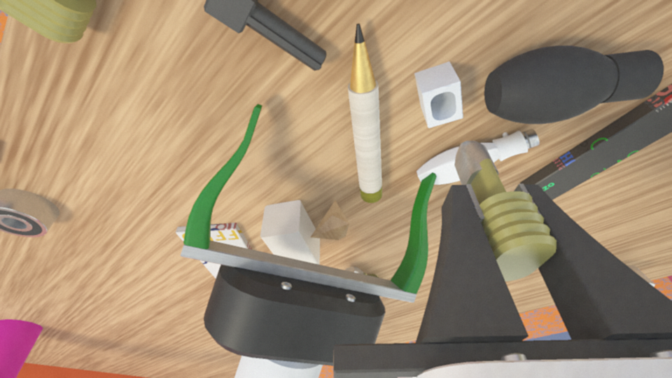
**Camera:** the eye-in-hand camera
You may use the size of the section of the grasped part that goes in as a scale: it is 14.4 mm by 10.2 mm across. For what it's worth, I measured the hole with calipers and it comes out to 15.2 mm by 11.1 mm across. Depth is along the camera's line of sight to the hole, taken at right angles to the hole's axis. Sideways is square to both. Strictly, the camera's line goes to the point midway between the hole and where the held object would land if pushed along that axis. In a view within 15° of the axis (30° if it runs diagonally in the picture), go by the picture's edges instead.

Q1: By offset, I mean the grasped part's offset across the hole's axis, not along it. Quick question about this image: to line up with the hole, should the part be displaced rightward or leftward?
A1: It should be displaced leftward.
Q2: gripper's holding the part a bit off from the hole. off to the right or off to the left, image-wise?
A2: to the right
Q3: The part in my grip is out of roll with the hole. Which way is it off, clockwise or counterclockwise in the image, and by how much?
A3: Clockwise, by 22°.
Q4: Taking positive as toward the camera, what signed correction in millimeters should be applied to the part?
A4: +4.3 mm
